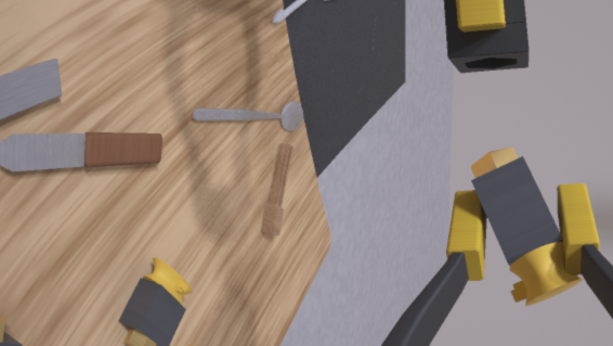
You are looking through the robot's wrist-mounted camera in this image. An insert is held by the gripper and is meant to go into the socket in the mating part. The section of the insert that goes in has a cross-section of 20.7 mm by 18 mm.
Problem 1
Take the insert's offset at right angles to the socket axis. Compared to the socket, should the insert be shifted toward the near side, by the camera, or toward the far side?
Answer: Toward the near side, 9.1 mm.

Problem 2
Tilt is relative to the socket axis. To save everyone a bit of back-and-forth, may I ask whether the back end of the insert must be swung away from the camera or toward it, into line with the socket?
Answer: Away

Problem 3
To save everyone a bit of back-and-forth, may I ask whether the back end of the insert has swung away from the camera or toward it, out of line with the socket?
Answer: Toward

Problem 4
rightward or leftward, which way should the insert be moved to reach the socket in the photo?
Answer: rightward

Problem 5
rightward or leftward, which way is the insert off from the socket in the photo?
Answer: leftward

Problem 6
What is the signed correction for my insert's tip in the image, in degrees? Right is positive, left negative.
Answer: 20°
